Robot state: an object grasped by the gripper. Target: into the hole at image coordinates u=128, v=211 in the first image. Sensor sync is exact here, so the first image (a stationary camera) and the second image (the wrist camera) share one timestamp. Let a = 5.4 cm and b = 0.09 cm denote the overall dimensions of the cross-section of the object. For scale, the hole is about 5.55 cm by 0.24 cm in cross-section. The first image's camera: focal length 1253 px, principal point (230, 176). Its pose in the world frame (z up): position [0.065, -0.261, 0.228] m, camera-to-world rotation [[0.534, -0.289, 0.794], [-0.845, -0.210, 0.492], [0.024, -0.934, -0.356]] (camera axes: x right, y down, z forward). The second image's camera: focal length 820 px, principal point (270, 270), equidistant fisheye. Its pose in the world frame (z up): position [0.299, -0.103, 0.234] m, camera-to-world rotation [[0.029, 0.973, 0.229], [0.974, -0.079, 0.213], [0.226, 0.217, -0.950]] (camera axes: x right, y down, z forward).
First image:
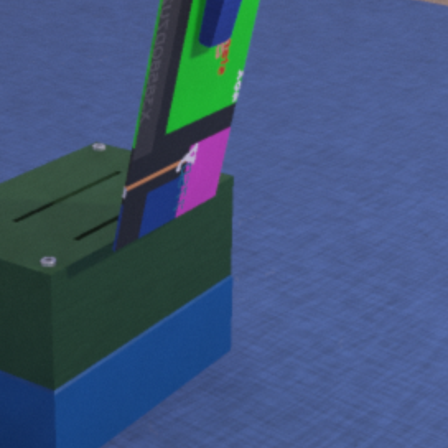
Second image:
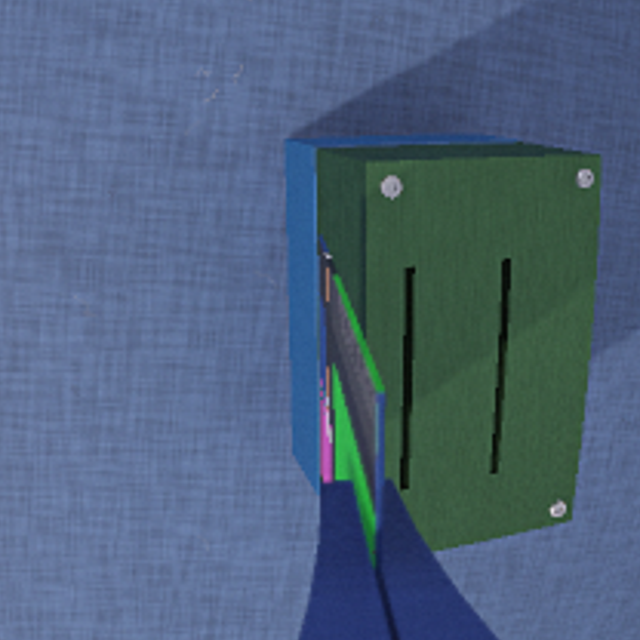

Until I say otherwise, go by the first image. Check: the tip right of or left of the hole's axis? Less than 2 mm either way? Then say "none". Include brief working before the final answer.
Tip at (166, 221), hole at (128, 211)
Gap along the axis ≈ 5.4 mm
Pushed straight in, it lands at (166, 238)
Its miss has a component of 37.3 px right
Scale that way ≈ 3.15 px/mm
Offset = 37.3 / 3.15 = 11.8 mm
Answer: right
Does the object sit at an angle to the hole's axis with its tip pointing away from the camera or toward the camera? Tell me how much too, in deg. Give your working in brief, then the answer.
If it were straight, the object would be seen about 67° from end-on
It's seen about 61° from end-on
Its back end leans 67 - 61 = 6° toward the camera, so its tip points away from the camera
Answer: 6° away
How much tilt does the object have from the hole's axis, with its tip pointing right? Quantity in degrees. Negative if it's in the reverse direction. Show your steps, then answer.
Tip at (166, 221)
50 mm back along its center line: (197, 75)
If it were straight, that would be at (167, 65)
The difference has a component of 29.3 px right
At about 3.41 px/mm, that's 29.3 / 3.41 = 8.6 mm
Its back end leans asin(8.6 / 50) = 10° that way, so its tip points left
Answer: -10
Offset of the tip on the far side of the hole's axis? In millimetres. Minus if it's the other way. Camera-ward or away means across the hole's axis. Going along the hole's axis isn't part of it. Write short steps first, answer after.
The first image: tip at (166, 221), hole at (128, 211)
The second image: tip at (322, 360), hole at (407, 384)
Let g be the gap along the axis, d the offset away from the first image's camera, and s the offset to the right in the first image
s ≈ 11.9 mm
In the first image it looks -3.2 mm out along the axis: 0.92 g + 0.38 d - 0.01 s = -3.2
In the second image it looks -16.9 mm out along the axis: 0.51 g + 0.85 d - 0.13 s = -16.9
Solving: g = 5.5 mm, d = -21.3 mm
Answer: -21.3
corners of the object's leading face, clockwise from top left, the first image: (115, 249), (210, 196), (212, 197), (117, 250)
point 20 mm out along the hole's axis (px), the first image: (128, 154)
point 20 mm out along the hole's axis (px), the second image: (443, 416)
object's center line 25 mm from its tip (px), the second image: (332, 405)
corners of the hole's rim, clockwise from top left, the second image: (404, 267), (414, 266), (408, 489), (399, 490)
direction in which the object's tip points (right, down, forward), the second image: [-0.02, -0.23, 0.97]
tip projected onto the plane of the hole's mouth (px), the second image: (315, 352)
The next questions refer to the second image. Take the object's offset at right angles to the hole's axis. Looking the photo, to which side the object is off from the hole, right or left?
Left
